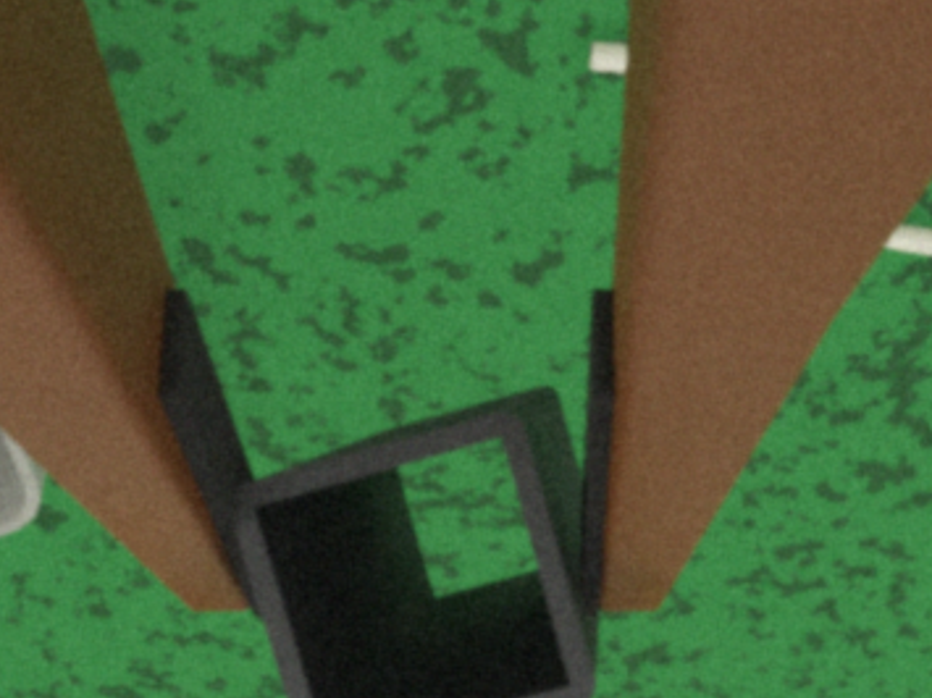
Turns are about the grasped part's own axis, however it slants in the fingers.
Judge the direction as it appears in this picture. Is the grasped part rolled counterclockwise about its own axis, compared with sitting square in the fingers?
yes
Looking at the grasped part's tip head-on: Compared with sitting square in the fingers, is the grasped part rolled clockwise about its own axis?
yes
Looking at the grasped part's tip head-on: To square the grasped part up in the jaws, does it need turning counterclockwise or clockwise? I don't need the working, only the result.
counterclockwise
